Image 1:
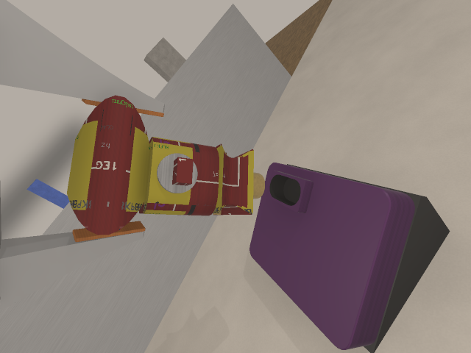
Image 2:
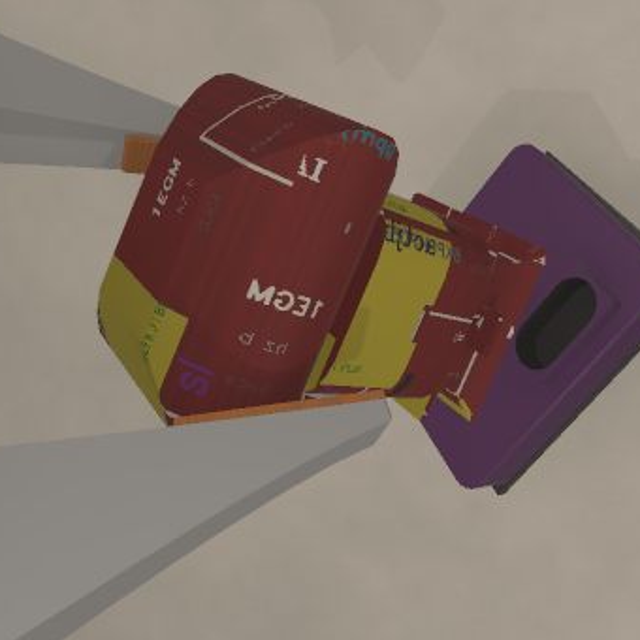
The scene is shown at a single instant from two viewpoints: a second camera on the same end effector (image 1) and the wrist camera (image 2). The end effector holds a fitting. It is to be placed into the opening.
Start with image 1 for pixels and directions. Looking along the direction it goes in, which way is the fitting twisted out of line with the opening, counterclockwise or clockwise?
It's twisted 19° counterclockwise out of line.

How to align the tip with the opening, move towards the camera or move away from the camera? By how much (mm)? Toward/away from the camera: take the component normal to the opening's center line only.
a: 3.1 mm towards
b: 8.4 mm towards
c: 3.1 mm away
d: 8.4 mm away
c

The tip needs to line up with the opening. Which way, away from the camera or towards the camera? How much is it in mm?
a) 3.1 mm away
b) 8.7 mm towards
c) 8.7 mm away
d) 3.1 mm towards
a

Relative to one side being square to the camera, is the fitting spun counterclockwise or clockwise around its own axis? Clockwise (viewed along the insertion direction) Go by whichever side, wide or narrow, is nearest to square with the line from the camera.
counterclockwise

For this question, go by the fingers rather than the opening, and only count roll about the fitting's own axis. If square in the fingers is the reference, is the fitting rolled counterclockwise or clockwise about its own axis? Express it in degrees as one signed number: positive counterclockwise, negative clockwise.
29
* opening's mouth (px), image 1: (283, 189)
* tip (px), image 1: (251, 187)
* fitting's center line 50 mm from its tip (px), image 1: (161, 179)
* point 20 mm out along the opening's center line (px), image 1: (256, 184)
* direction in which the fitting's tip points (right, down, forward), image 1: [0.90, 0.11, 0.42]
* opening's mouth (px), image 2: (554, 323)
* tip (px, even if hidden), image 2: (495, 318)
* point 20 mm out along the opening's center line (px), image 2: (517, 315)
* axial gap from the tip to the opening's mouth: 25.1 mm
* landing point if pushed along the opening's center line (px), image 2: (544, 328)
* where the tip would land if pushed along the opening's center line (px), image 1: (286, 192)
